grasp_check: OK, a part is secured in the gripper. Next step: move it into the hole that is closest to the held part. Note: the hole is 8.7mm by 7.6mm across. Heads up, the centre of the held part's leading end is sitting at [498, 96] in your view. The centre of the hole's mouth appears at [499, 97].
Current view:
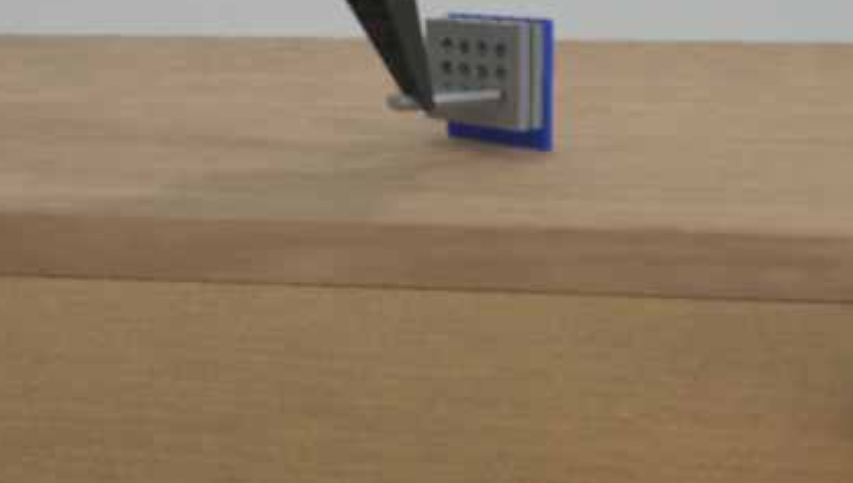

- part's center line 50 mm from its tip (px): [417, 102]
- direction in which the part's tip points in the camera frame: [0.82, -0.07, 0.57]
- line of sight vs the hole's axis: 45 degrees
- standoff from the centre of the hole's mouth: 2 mm
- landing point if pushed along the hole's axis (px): [501, 96]
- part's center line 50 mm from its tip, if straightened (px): [427, 105]

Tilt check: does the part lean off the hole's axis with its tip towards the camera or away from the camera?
towards

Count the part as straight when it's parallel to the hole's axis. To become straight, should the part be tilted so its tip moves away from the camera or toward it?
It should be tilted so its tip moves away from the camera.

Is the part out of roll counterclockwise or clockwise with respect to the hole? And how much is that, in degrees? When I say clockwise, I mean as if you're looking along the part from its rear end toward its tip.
Hard to tell from this view: probably between 28 degrees clockwise and 15 degrees counterclockwise. I'd look again from closer, or from another side.

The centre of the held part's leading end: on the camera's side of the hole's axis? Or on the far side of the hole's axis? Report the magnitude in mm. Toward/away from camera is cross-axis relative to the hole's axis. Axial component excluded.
camera's side, 1 mm

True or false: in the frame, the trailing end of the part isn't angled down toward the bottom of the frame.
True
